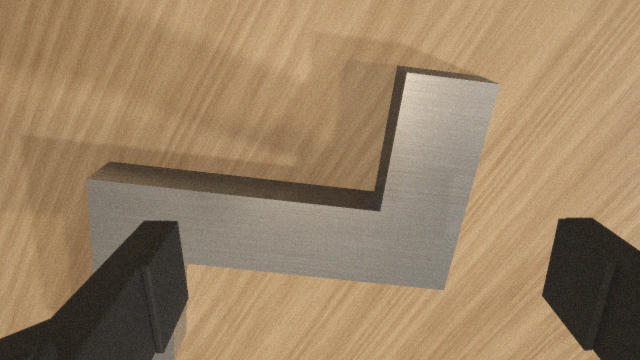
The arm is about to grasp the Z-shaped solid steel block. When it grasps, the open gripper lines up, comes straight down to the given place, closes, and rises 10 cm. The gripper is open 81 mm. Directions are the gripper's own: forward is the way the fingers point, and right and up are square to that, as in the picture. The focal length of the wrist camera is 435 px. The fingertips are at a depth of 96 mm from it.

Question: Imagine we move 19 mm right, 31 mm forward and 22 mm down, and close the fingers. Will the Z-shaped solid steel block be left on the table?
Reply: Yes.

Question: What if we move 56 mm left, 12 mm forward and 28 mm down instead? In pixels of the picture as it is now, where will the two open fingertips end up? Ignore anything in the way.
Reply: (3, 326) and (301, 324)
